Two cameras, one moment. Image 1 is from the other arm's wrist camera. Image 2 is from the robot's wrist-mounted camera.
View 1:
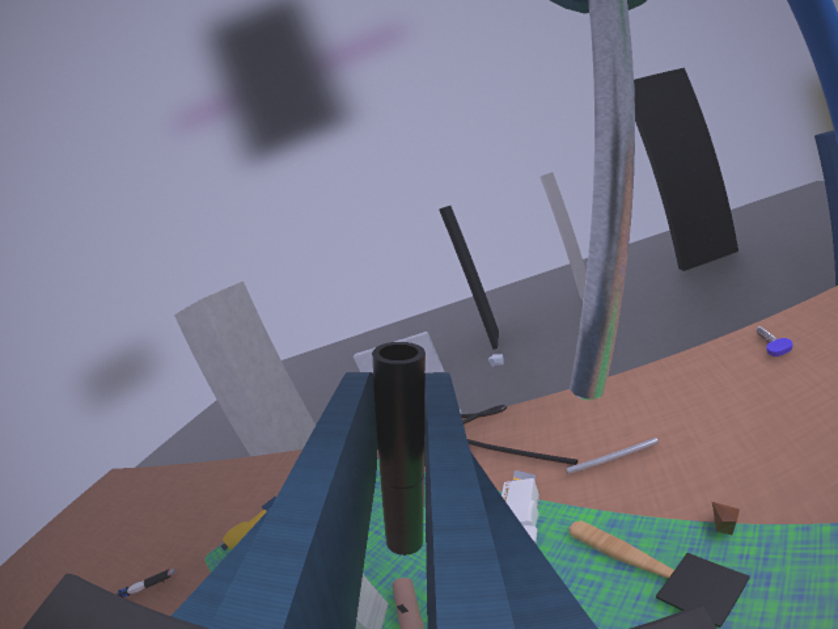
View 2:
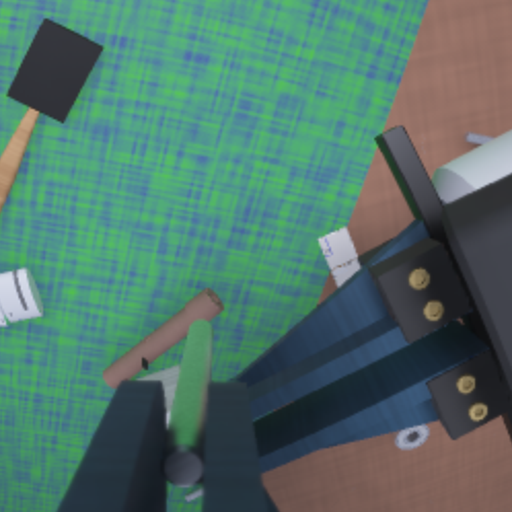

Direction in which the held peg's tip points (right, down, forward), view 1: [0.00, 0.95, 0.33]
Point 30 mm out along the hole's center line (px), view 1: [396, 182]
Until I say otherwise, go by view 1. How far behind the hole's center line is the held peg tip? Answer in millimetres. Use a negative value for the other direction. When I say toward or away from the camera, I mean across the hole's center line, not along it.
-10.4
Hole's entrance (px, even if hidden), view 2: [202, 466]
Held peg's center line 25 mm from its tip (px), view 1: [610, 228]
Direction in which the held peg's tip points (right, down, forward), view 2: [-0.01, -0.17, 0.99]
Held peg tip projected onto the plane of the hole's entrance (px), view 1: [586, 393]
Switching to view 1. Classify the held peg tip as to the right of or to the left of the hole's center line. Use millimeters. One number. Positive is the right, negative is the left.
32.0
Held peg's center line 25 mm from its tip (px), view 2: [197, 361]
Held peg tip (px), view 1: [586, 393]
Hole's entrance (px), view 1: [398, 352]
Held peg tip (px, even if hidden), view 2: [201, 330]
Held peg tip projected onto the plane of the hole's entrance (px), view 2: [201, 330]
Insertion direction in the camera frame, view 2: [-0.01, -0.17, 0.99]
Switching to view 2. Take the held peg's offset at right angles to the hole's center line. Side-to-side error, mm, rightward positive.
-2.9 mm
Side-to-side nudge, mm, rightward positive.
2.9 mm
